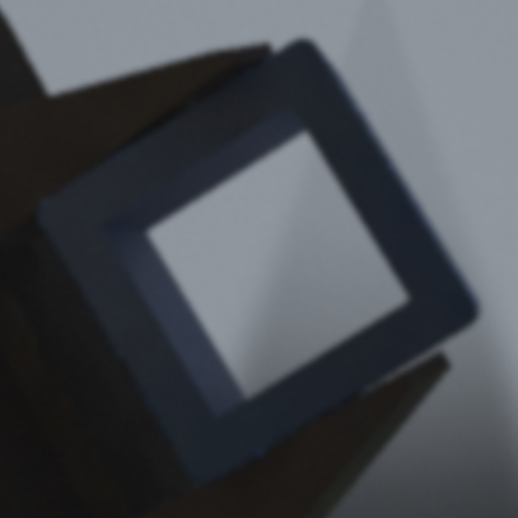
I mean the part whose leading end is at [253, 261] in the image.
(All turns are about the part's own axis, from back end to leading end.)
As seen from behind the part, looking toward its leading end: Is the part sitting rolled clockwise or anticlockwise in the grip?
Clockwise

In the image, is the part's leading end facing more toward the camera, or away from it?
Toward

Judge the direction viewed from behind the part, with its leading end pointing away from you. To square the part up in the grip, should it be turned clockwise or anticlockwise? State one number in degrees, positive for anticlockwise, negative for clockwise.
2
